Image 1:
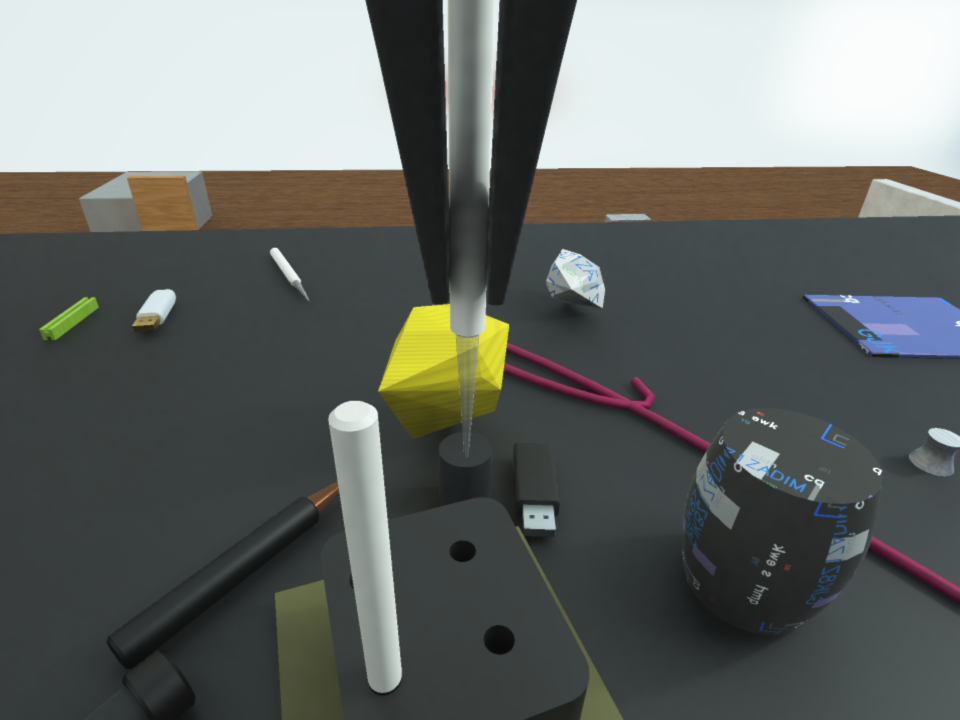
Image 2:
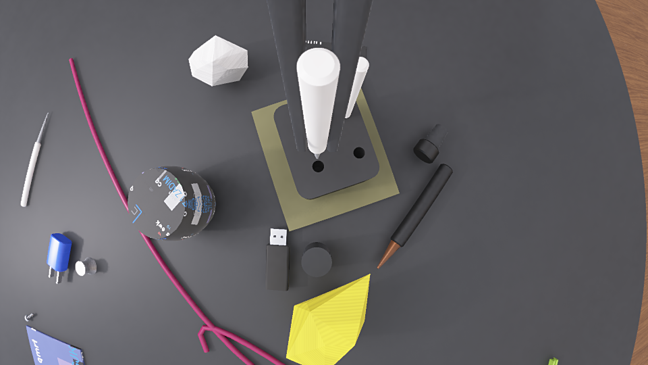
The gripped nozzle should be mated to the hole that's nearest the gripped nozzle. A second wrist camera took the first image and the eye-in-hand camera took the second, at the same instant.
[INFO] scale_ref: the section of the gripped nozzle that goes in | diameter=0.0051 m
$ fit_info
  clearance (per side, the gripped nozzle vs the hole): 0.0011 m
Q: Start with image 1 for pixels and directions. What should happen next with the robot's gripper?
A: It's lined up and straight, so guide it straight in.
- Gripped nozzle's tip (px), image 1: (466, 456)
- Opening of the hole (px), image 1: (462, 550)
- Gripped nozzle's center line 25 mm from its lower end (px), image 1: (467, 367)
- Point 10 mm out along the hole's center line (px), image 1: (462, 525)
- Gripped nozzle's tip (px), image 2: (317, 157)
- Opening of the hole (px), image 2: (318, 166)
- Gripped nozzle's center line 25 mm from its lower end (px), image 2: (317, 149)
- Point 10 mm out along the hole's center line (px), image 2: (318, 164)
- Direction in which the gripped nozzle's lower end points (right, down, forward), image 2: [-0.02, 0.07, 1.00]
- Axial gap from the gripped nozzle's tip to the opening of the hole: 33.7 mm
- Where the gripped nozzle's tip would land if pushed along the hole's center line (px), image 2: (317, 166)
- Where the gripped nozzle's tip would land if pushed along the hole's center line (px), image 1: (465, 551)

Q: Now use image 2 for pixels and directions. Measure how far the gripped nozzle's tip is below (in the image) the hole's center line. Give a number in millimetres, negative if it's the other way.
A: -0.2
